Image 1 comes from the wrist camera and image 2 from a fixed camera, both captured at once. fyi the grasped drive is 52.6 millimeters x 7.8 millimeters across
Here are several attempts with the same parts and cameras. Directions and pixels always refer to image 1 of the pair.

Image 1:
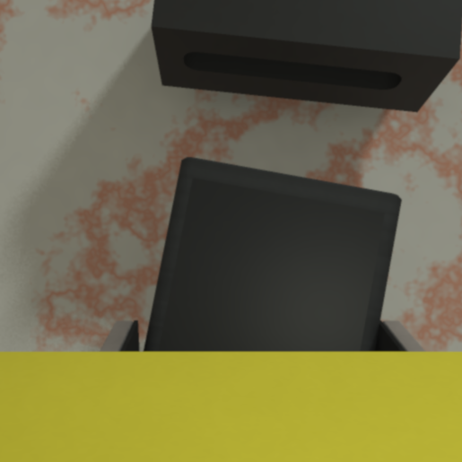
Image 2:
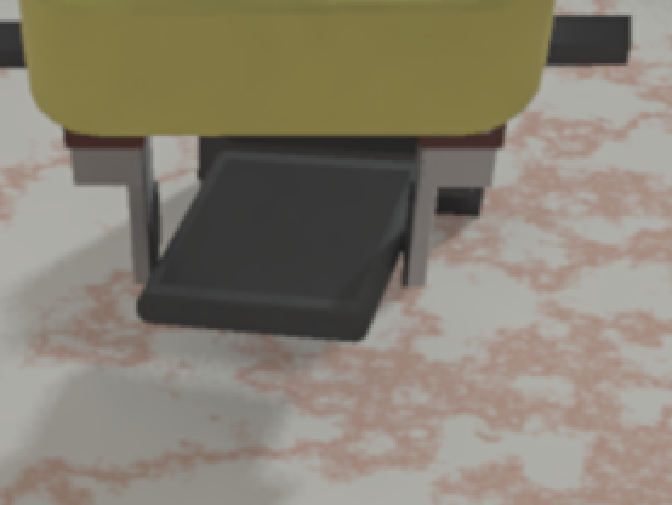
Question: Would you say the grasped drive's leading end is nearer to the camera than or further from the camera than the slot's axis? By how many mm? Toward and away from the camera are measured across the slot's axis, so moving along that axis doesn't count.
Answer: Nearer, 2.9 mm
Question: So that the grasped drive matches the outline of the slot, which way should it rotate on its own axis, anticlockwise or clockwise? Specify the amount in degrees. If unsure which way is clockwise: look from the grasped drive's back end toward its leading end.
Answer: Clockwise, 2 deg
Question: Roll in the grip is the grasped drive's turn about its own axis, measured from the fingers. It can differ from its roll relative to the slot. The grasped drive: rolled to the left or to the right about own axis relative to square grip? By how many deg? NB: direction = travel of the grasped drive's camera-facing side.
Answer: Left, 2 deg
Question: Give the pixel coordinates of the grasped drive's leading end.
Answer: [290, 178]
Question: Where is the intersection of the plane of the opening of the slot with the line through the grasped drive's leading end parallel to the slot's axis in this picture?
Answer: [301, 65]

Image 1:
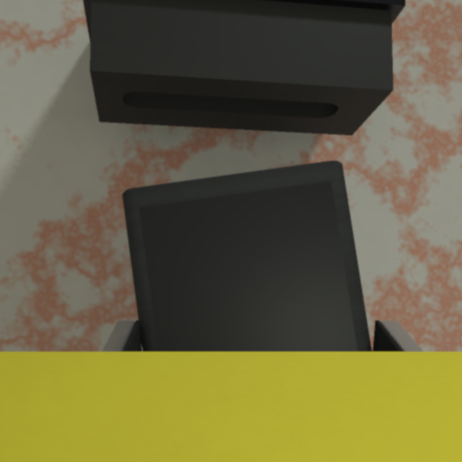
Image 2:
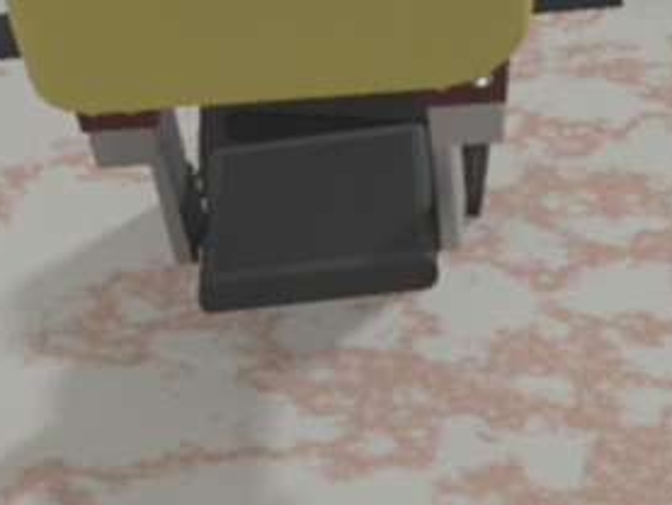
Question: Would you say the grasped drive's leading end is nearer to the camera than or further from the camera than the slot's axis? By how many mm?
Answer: Nearer, 4.4 mm
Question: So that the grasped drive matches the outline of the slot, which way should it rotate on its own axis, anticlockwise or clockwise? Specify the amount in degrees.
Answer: Clockwise, 8 deg
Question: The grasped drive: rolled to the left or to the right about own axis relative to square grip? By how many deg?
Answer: 0 deg
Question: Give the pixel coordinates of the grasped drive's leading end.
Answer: [231, 178]
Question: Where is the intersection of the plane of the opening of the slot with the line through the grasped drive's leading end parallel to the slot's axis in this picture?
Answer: [231, 97]

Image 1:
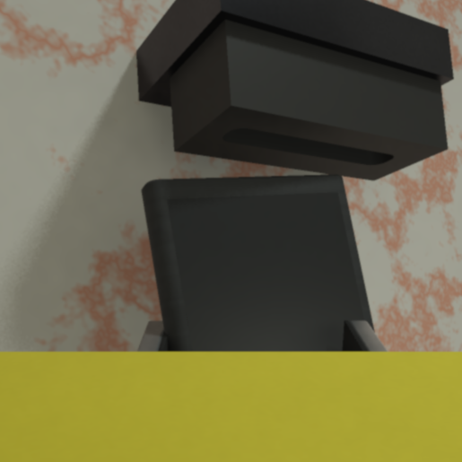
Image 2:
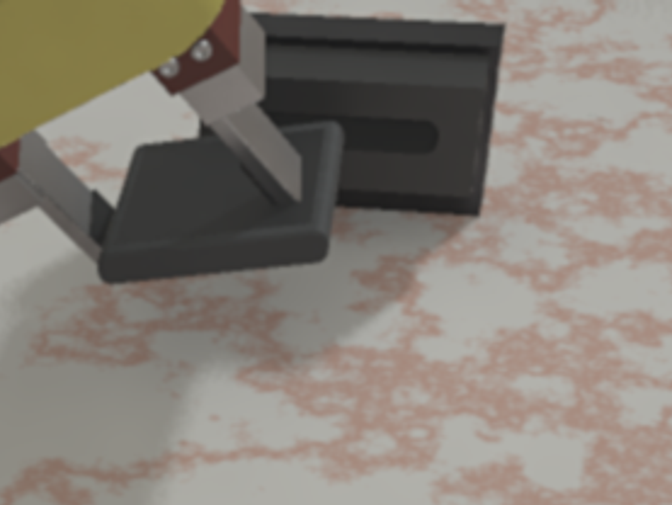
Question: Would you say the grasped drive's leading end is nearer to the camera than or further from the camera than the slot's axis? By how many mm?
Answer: Nearer, 13.1 mm
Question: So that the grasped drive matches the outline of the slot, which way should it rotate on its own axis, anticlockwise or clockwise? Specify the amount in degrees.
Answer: Clockwise, 9 deg
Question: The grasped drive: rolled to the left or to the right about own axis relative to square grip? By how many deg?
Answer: Right, 22 deg
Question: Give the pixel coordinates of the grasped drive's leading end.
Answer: [247, 181]
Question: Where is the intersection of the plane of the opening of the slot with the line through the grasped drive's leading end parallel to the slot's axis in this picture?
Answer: [243, 136]

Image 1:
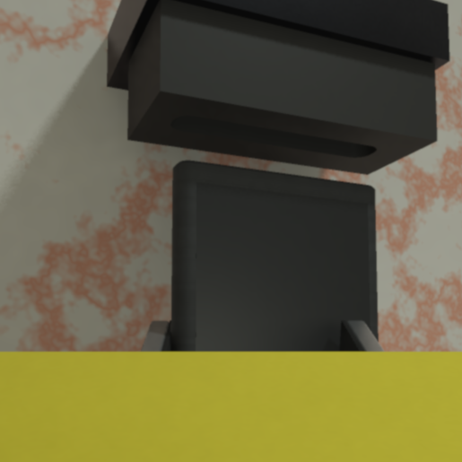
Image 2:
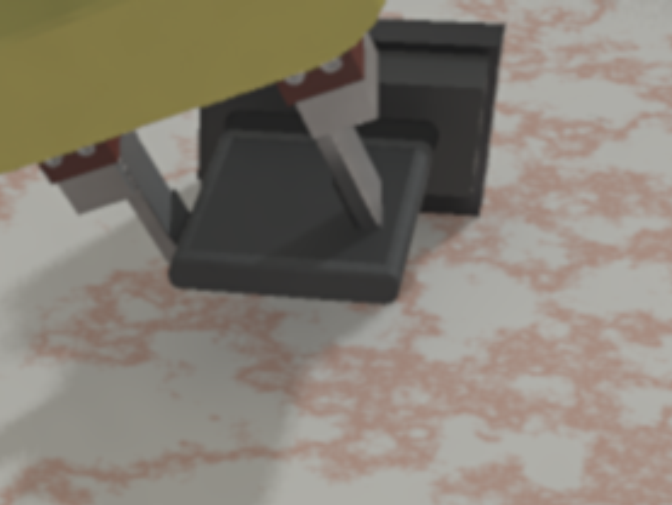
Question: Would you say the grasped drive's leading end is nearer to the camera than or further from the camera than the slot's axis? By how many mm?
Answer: Further, 0.2 mm
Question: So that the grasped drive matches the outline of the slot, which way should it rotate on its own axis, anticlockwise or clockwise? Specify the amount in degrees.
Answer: 0 deg
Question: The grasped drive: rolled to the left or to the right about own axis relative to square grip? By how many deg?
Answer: Right, 22 deg
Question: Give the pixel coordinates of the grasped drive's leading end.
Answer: [279, 177]
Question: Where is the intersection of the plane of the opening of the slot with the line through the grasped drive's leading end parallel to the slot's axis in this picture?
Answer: [279, 139]

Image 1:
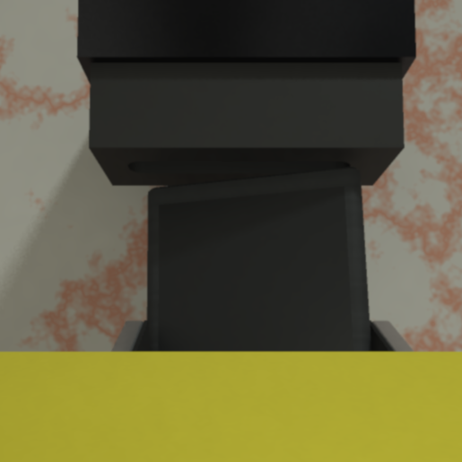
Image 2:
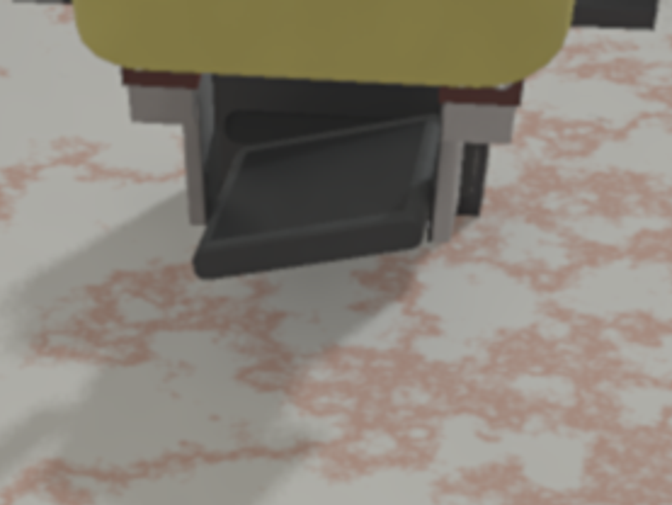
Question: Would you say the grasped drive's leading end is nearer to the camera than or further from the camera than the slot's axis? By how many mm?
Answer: Further, 1.8 mm
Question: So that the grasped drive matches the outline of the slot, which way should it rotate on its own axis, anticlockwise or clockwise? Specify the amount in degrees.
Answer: Clockwise, 13 deg
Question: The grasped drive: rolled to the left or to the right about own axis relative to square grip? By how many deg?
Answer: Left, 13 deg
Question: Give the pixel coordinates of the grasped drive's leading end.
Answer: [250, 182]
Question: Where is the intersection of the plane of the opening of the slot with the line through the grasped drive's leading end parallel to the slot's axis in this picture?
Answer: [250, 169]

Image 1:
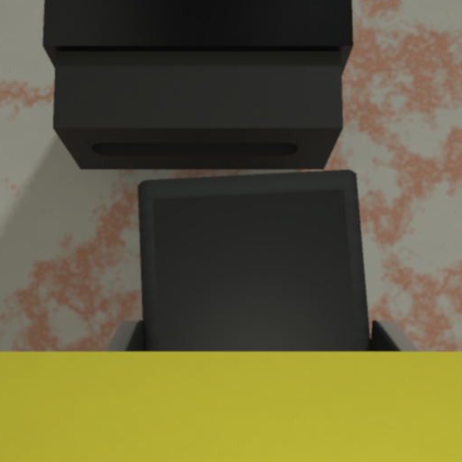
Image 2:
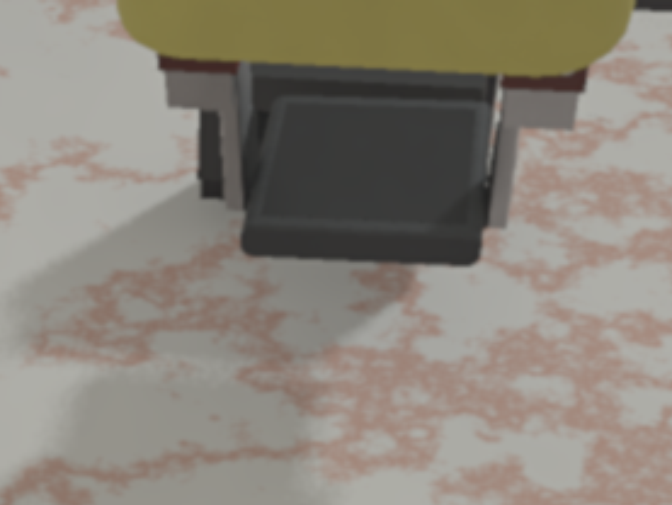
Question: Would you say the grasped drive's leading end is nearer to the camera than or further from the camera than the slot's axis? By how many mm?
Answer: Nearer, 11.1 mm
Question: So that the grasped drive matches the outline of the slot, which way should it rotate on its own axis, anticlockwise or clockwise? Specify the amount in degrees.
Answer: 0 deg
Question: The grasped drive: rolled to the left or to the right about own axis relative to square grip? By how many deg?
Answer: 0 deg
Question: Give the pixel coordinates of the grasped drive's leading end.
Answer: [246, 179]
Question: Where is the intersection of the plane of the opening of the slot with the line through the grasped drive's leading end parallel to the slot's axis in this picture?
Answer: [246, 131]
